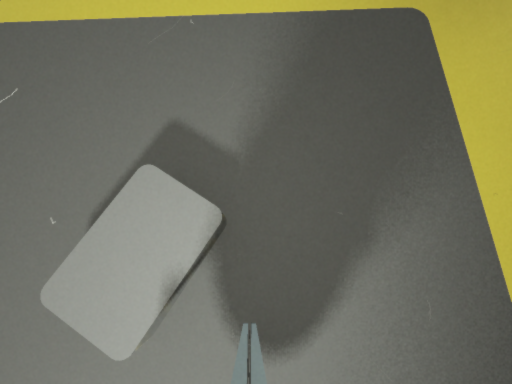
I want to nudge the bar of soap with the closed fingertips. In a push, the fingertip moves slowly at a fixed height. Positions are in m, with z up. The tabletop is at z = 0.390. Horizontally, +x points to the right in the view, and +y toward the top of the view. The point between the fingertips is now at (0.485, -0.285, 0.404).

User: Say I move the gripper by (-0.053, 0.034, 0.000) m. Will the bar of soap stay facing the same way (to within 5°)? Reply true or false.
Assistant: true
